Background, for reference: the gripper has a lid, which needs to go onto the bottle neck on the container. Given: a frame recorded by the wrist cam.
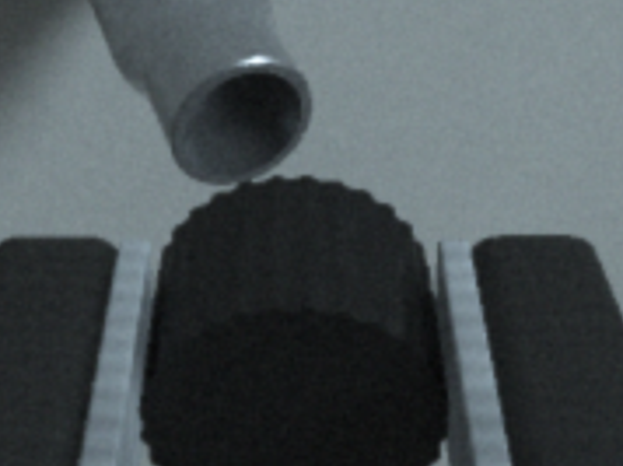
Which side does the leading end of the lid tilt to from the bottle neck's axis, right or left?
right
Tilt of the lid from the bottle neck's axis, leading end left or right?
right
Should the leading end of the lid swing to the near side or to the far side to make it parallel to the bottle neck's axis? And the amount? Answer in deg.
near side, 8 degrees
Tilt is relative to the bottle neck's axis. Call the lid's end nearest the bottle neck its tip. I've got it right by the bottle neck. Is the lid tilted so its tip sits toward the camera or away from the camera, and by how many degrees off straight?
Tip away from the camera, 8°
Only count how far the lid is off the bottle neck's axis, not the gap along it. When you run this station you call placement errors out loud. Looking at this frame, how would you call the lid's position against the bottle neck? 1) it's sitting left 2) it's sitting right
1
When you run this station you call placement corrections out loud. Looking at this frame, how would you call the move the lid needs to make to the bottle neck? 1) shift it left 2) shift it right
2
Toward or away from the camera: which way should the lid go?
Away from the camera
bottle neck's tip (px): (244, 124)
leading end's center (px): (293, 283)
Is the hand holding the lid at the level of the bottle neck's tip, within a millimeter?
no
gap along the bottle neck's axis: 18.1 mm
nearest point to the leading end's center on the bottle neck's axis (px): (322, 274)
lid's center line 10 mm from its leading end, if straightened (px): (347, 393)
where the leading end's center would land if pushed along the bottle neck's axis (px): (218, 130)
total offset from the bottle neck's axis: 2.4 mm
